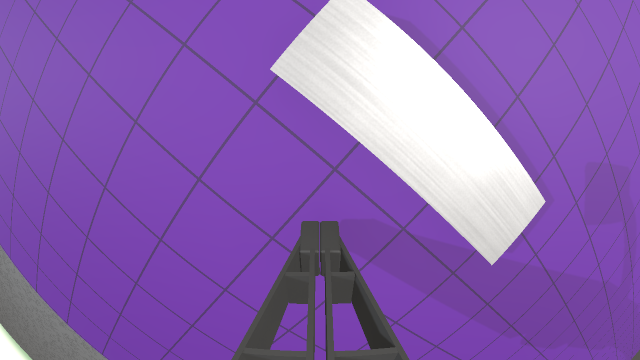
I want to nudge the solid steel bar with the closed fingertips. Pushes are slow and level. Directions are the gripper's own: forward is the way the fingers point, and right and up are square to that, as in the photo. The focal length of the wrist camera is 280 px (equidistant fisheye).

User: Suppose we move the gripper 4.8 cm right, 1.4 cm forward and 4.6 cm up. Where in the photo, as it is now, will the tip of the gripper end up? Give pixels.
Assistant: (445, 115)

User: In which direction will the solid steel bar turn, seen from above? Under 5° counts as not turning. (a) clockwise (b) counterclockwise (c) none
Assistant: a

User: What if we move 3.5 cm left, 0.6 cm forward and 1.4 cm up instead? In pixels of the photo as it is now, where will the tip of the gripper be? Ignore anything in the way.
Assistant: (233, 196)

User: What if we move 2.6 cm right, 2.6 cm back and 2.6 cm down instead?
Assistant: (384, 320)

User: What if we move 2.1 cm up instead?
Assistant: (319, 191)

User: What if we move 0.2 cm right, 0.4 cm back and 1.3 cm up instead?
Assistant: (324, 214)
